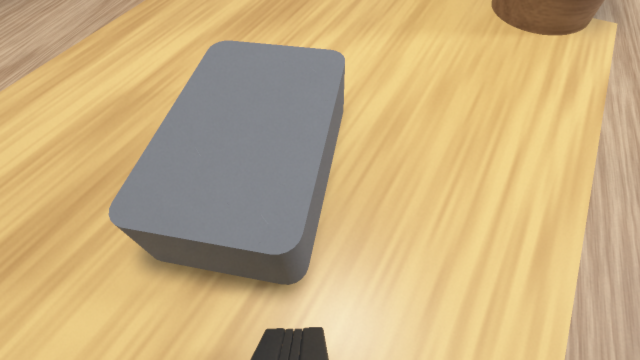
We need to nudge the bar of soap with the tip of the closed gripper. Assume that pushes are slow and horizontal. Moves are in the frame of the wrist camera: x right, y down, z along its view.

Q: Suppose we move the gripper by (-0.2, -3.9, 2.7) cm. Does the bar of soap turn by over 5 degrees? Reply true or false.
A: true

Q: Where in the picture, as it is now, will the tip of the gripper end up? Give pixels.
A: (294, 198)

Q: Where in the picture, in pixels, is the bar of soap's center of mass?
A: (252, 146)

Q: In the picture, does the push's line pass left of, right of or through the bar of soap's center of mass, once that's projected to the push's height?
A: Right of it

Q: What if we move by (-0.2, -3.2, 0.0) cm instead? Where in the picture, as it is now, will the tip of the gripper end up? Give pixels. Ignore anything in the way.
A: (288, 228)
